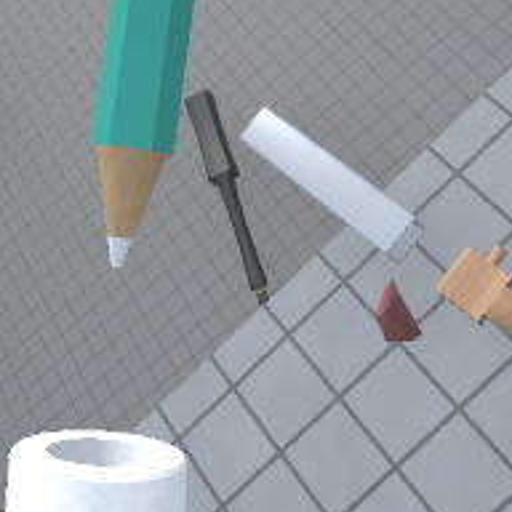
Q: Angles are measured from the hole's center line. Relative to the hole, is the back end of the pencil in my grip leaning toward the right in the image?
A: Yes
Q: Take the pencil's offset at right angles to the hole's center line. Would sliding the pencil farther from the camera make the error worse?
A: No
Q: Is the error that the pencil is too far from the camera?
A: No
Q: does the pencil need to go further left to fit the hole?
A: yes
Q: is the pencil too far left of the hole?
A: no
